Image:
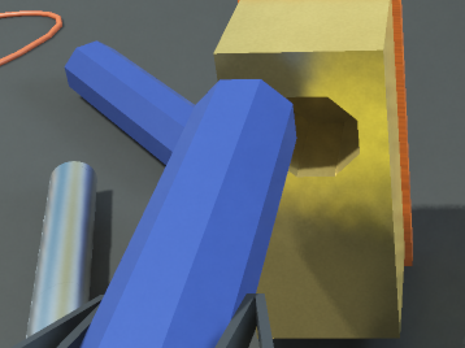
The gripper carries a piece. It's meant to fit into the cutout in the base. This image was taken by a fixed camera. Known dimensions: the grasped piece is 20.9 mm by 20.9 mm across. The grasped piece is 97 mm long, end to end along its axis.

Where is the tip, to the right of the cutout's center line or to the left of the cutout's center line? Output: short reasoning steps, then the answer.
Tip at [246, 122], cutout at [311, 137]
Gap along the axis ≈ 7.3 mm
Pushed straight in, it lands at [252, 104]
Its miss has a component of 66.0 px left
Scale that way ≈ 4.52 px/mm
Offset = 66.0 / 4.52 = 14.6 mm
So: left
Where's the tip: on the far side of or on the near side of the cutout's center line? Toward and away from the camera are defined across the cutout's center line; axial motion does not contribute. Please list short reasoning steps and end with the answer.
Tip at [246, 122], cutout at [311, 137]
Gap along the axis ≈ 7.3 mm
Pushed straight in, it lands at [252, 104]
Its miss has a component of 15.8 px to the near side
Scale that way ≈ 3.79 px/mm
Offset = 15.8 / 3.79 = 4.2 mm
So: near side
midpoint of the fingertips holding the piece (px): [183, 308]
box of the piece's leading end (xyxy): [196, 79, 296, 163]
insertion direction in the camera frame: [0.04, -0.44, 0.90]
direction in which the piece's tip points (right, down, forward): [0.04, -0.44, 0.90]
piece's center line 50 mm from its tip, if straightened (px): [186, 284]
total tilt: 0°
